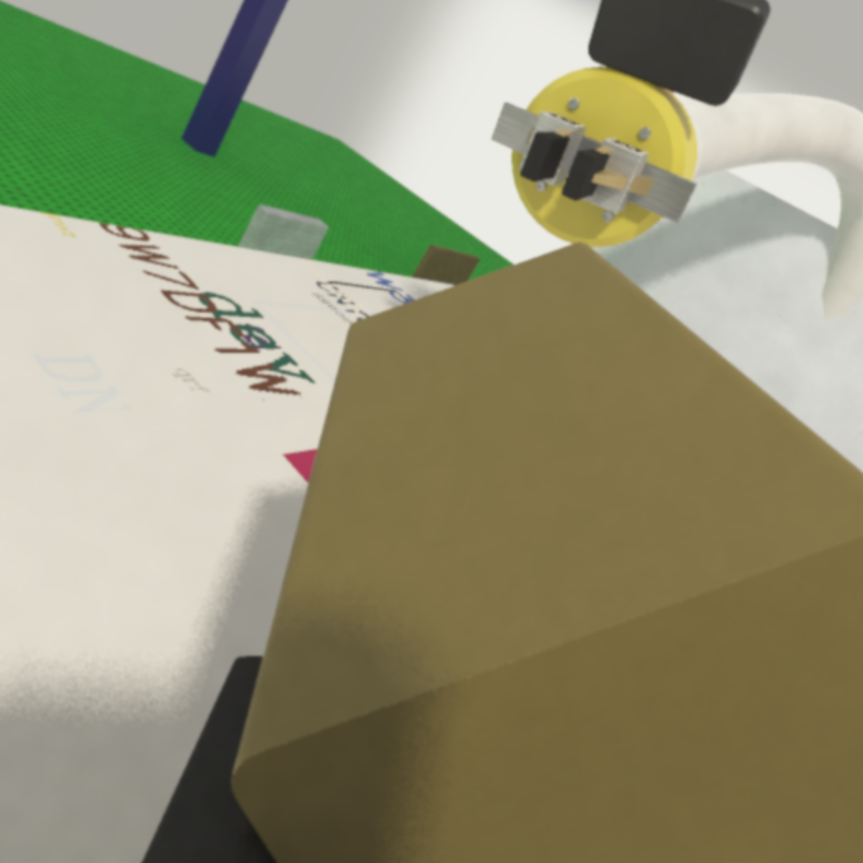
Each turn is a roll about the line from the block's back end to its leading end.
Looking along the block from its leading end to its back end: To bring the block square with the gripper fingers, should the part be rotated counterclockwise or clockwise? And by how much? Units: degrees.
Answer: counterclockwise, 17.7°
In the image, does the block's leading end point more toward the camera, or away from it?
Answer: away
